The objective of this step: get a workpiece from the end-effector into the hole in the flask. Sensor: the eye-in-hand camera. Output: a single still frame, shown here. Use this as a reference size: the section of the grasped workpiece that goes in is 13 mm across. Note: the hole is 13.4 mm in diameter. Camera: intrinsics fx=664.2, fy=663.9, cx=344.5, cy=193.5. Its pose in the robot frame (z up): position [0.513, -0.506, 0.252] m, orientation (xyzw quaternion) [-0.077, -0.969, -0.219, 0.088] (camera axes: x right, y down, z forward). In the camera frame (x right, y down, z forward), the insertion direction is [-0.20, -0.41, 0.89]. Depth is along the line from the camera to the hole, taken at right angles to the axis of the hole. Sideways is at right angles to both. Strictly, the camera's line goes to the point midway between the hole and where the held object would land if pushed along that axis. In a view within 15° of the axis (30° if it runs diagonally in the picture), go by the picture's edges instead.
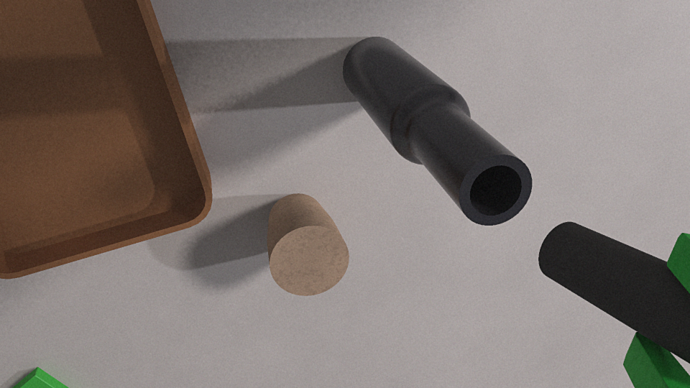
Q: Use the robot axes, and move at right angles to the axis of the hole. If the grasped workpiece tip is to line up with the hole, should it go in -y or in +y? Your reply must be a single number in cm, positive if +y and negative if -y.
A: 0.11
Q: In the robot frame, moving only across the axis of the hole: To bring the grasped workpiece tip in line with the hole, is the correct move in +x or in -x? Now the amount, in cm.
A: +x, 0.04 cm
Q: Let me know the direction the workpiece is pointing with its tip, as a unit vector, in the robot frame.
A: [0.26, 0.05, -0.96]
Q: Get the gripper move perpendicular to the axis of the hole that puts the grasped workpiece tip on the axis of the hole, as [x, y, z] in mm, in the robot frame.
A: [0.4, 1.1, 0.0]
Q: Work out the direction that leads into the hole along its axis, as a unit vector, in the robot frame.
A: [0.00, 0.00, -1.00]
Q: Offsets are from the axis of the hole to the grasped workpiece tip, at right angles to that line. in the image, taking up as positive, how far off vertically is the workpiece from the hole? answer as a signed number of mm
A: +1.0 mm
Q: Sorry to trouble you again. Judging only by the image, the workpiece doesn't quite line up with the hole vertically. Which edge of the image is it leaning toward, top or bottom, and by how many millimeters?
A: Top, 1.0 mm
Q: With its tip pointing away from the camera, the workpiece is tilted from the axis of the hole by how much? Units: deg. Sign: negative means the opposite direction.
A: -7.3
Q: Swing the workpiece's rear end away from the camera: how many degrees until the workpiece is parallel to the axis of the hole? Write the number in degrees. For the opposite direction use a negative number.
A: -7.3
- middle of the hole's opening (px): [495, 190]
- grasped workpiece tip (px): [561, 250]
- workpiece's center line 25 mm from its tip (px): [669, 305]
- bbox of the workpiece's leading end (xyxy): [538, 221, 584, 277]
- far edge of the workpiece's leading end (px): [575, 265]
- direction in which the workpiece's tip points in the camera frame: [-0.45, -0.30, 0.84]
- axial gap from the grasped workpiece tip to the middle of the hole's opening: 3.18 cm
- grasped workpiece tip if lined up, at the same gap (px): [560, 255]
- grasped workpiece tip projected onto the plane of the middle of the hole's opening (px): [497, 186]
